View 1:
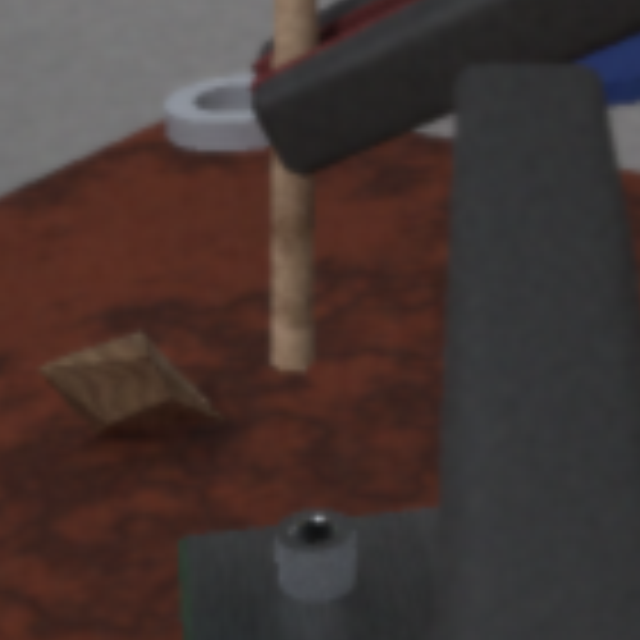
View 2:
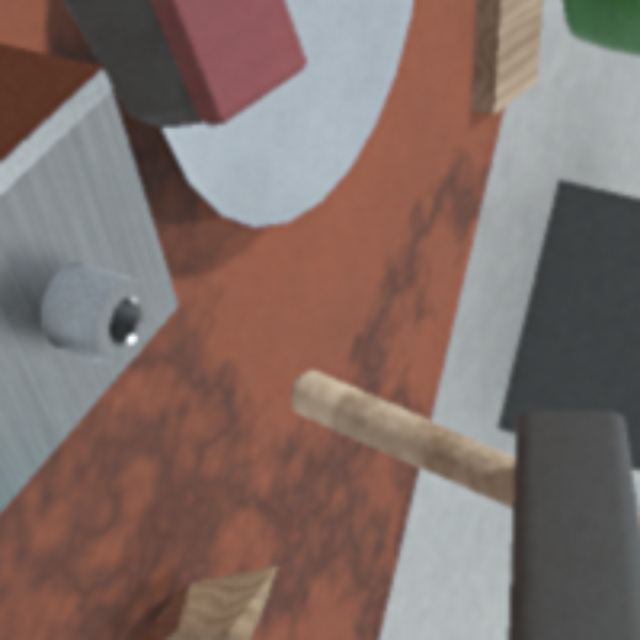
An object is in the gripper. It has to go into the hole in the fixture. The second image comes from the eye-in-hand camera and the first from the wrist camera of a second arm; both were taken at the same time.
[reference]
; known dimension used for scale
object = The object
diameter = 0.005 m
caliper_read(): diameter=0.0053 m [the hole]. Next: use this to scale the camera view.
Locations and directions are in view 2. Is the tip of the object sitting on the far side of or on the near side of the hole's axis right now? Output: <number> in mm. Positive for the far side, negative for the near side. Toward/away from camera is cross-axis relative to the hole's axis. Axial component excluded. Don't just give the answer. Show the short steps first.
View 2: leading end at (299, 389), hole at (125, 322)
View 1: leading end at (291, 368), hole at (314, 530)
Let g be the gap along the axis, d the offset away from view 2's camera, and s the offset downward in view 2
s ≈ 1.5 mm
In view 2 it looks 19.4 mm out along the axis: 0.83 g + 0.56 d = 19.4
In view 1 it looks -0.8 mm across the axis (right is positive): -0.66 d + 0.75 s = -0.8
Solving: g = 21.4 mm, d = 2.9 mm
So: 2.9
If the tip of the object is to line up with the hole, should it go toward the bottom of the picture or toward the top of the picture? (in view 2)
up
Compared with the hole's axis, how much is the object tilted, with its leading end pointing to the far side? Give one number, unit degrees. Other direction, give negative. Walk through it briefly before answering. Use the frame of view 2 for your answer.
Leading end at (299, 389)
20 mm back along its center line: (457, 458)
If it were straight, that would be at (464, 439)
The difference has a component of 0.7 px to the near side
At about 3.16 px/mm, that's 0.7 / 3.16 = 0.2 mm
Its rear end leans asin(0.2 / 20) = 1° that way, so its leading end points to the far side
So: 1
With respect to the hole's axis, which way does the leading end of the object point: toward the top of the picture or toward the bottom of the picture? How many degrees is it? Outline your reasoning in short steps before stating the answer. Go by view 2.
Leading end at (299, 389)
20 mm back along its center line: (457, 458)
If it were straight, that would be at (464, 439)
The difference has a component of 20.6 px toward the bottom of the picture
At about 9.5 px/mm, that's 20.6 / 9.5 = 2.2 mm
Its rear end leans asin(2.2 / 20) = 6° that way, so its leading end points toward the top of the picture
So: 6° up
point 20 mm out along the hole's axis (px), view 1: (300, 389)
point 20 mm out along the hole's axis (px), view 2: (280, 369)
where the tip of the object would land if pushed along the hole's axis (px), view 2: (136, 339)
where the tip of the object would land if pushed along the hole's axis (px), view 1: (306, 517)
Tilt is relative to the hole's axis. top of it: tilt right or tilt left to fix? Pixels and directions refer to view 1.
left
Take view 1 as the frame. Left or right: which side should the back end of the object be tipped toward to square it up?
Left
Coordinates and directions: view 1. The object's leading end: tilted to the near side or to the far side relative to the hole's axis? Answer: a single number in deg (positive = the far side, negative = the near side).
-4
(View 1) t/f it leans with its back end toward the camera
false
